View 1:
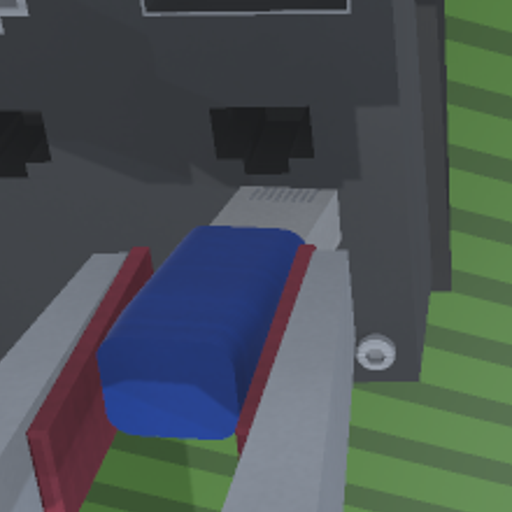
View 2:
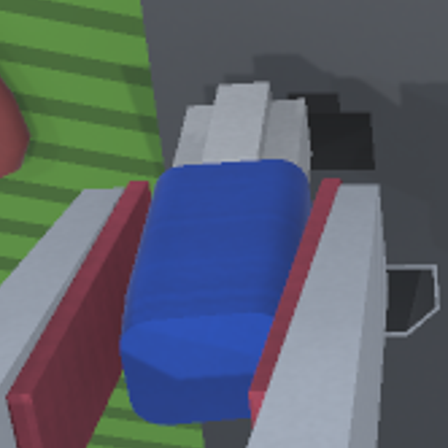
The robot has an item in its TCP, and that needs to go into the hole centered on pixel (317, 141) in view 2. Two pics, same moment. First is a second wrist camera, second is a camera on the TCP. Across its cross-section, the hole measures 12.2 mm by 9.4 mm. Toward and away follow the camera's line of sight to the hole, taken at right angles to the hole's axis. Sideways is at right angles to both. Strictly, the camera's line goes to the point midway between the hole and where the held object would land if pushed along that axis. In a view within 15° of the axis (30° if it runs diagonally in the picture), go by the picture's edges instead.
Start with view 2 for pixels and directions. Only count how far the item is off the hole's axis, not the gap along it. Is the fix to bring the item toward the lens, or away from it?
Away from the lens, 3.1 mm.

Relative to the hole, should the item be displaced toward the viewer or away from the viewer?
Away from the viewer

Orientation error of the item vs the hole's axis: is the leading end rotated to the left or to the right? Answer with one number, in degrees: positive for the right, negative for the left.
-9

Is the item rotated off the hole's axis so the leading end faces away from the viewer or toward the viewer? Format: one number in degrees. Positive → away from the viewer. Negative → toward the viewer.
-1
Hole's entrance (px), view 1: (262, 133)
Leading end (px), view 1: (292, 212)
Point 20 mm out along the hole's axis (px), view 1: (229, 216)
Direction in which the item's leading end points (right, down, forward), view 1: [0.10, -0.38, 0.92]
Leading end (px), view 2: (250, 129)
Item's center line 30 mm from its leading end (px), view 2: (219, 307)
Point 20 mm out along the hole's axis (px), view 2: (278, 231)
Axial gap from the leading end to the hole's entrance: 9.2 mm
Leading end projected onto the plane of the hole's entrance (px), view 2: (270, 92)
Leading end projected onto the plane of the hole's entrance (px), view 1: (304, 174)
